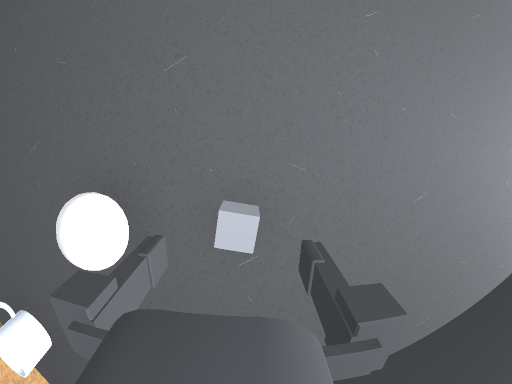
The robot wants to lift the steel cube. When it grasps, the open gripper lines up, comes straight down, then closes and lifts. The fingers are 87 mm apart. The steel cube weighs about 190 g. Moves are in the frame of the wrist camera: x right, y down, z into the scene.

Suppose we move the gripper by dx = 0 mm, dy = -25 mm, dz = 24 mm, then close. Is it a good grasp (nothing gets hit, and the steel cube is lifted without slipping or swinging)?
Yes.

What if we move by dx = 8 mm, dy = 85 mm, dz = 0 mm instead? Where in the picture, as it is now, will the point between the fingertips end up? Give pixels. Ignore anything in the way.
(246, 361)

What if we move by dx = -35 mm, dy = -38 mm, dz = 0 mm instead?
(177, 194)

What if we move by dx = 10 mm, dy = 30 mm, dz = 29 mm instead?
(249, 282)

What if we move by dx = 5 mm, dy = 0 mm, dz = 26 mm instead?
(242, 246)

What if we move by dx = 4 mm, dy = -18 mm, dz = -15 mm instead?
(236, 231)

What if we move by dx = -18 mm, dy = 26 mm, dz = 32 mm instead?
(213, 275)
